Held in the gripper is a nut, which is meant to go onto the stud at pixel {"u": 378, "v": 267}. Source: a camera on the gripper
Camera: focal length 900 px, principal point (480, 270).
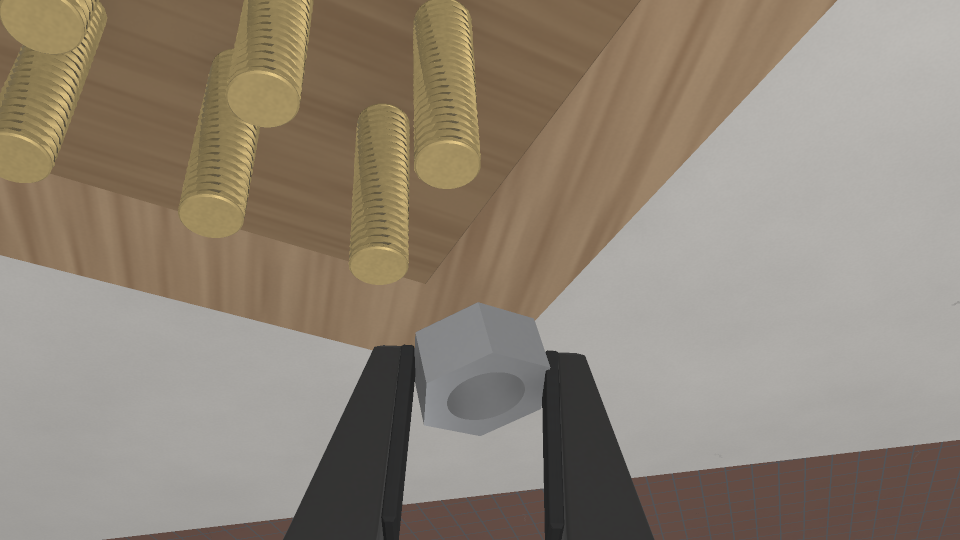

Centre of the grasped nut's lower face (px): (472, 345)
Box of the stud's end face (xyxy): [348, 247, 408, 285]
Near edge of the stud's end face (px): (377, 247)
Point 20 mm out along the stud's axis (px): (376, 352)
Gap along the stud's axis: 29.3 mm
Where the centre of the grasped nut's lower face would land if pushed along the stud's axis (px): (465, 214)

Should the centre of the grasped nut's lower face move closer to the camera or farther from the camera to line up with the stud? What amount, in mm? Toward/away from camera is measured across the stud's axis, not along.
Farther, 14.8 mm

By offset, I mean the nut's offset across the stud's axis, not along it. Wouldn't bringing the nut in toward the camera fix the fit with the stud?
No

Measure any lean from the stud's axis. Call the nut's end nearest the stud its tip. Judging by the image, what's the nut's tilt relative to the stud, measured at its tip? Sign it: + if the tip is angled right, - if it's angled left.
-10°

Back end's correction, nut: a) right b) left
b

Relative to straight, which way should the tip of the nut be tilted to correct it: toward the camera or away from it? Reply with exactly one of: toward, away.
toward

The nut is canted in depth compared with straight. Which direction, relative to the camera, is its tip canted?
Away from the camera
